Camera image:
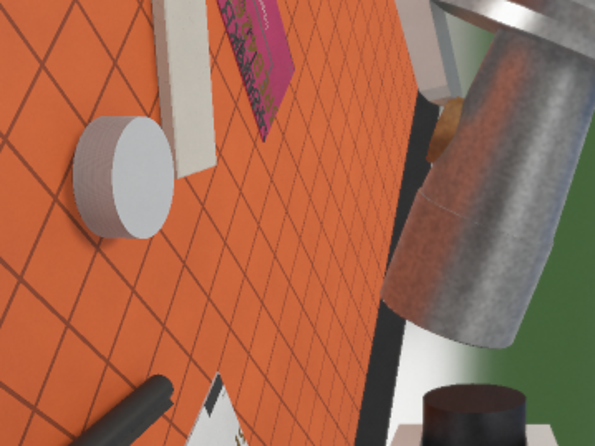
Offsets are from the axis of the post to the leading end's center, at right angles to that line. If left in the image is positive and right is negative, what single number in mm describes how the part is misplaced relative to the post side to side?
+4.6 mm
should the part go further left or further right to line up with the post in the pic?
further right
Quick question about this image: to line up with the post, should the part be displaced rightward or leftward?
It should be displaced rightward.
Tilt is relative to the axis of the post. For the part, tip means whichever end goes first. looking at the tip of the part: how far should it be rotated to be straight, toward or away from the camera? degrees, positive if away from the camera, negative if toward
-5°
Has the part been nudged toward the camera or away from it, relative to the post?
Toward it
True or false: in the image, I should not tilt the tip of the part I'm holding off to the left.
True
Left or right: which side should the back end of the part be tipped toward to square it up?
Left
